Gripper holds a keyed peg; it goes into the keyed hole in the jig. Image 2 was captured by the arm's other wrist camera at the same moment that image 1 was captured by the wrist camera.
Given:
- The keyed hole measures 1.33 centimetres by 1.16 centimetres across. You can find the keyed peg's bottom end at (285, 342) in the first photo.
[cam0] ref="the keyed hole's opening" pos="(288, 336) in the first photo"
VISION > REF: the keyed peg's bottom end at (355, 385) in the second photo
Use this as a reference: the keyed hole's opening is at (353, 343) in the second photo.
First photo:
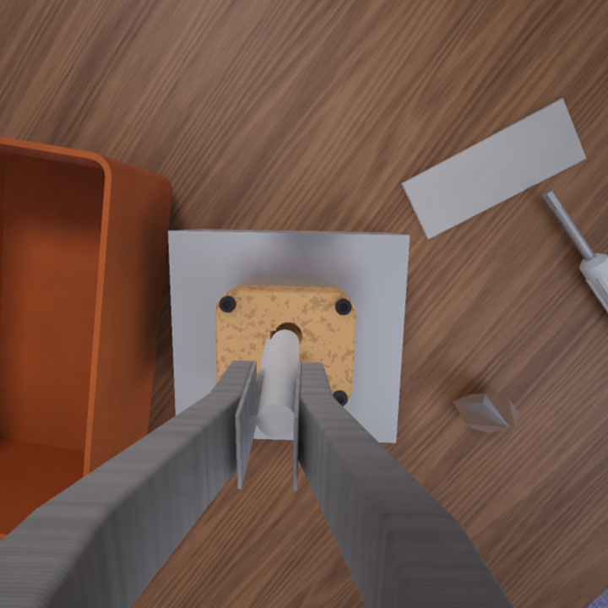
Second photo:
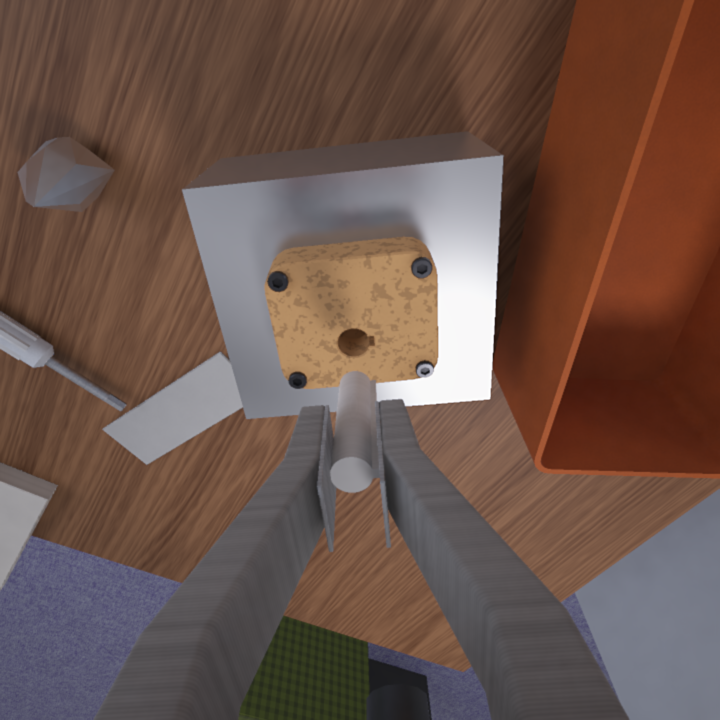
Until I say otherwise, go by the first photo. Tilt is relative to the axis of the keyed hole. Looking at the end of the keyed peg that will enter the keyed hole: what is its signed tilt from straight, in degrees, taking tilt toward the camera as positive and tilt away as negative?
8°
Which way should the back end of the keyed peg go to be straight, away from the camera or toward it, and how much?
Toward the camera, 8 degrees.
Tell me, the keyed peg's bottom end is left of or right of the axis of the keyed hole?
Left
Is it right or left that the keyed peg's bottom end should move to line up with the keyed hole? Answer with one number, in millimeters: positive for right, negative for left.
1
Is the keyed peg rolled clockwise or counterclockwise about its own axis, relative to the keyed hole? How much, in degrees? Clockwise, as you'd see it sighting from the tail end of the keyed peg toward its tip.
0 degrees
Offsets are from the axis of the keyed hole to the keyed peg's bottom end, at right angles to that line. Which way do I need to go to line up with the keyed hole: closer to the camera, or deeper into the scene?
Deeper into the scene.
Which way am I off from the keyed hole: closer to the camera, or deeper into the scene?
Closer to the camera.
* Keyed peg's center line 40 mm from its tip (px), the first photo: (277, 405)
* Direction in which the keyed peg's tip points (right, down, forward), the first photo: [0.01, -0.33, 0.94]
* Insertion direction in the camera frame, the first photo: [0.02, -0.18, 0.98]
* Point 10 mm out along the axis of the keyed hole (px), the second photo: (353, 358)
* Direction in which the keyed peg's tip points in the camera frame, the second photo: [0.02, -0.40, 0.92]
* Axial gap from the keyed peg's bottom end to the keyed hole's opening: 21 mm
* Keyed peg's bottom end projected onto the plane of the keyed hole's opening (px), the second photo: (355, 351)
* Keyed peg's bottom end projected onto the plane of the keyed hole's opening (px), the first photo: (288, 328)
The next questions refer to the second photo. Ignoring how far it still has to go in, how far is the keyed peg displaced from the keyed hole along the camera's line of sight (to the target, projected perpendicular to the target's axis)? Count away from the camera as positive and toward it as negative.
+3 mm
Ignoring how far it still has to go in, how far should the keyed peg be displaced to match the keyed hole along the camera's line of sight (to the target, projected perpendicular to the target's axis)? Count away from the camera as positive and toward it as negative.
-3 mm
